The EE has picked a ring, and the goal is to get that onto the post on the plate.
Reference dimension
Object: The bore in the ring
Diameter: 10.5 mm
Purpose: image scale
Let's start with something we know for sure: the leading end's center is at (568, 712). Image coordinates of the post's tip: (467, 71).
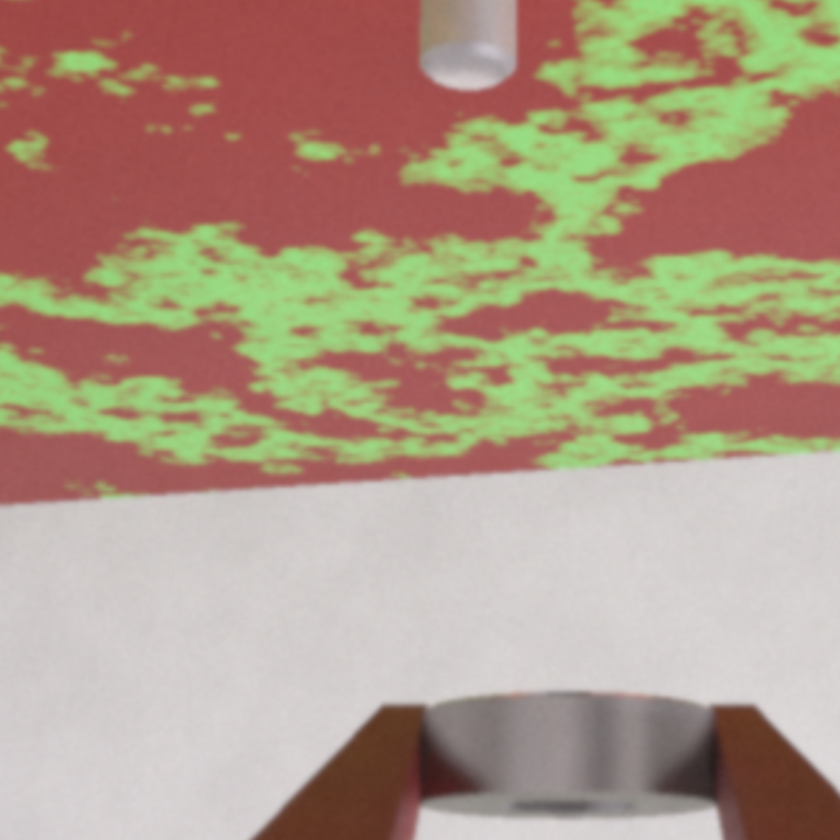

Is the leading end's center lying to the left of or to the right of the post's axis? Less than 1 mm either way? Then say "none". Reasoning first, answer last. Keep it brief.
Leading end at (568, 712), post at (467, 71)
Gap along the axis ≈ 54.6 mm
Pushed straight on, it lands at (571, 64)
Its miss has a component of 103.4 px to the right
Scale that way ≈ 11.93 px/mm
Offset = 103.4 / 11.93 = 8.7 mm
Final answer: right

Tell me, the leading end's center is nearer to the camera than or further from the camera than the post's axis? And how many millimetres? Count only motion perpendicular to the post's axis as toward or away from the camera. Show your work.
Leading end at (568, 712), post at (467, 71)
Gap along the axis ≈ 54.6 mm
Pushed straight on, it lands at (571, 64)
Its miss has a component of 8.0 px nearer to the camera
Scale that way ≈ 5.38 px/mm
Offset = 8.0 / 5.38 = 1.5 mm
Final answer: nearer, 1.5 mm

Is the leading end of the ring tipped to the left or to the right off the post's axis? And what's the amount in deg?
0°

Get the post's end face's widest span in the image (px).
79 px

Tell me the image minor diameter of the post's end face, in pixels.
35 px

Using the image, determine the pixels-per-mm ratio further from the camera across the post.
5.3

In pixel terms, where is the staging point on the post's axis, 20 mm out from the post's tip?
(464, 298)

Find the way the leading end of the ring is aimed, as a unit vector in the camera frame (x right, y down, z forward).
[0.00, -0.98, 0.18]

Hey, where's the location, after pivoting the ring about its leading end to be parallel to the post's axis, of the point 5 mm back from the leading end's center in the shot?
(568, 775)

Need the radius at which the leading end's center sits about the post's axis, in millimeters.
8.8 mm
